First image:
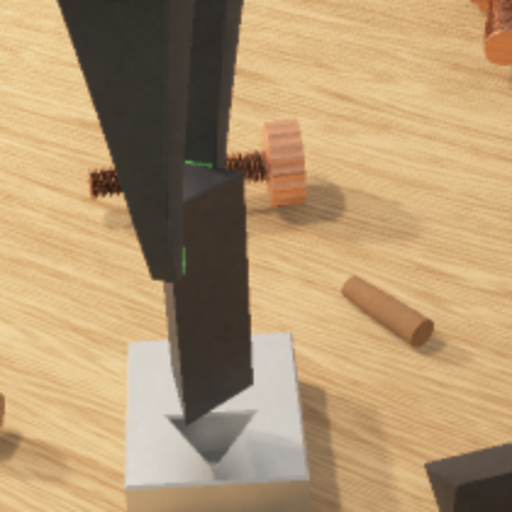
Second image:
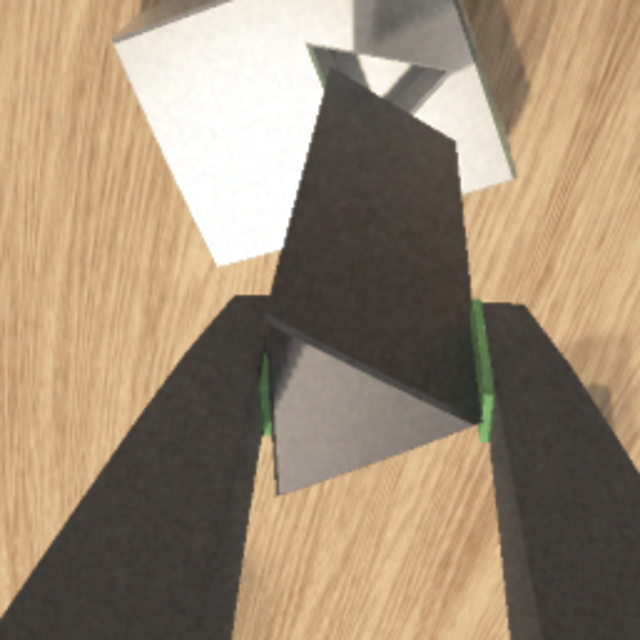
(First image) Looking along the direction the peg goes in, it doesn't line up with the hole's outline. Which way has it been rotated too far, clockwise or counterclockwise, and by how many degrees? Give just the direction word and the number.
clockwise 21
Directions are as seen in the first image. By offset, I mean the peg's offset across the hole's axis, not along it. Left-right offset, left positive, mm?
2 mm
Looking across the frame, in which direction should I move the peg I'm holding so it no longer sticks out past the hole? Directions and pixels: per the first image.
To the right.
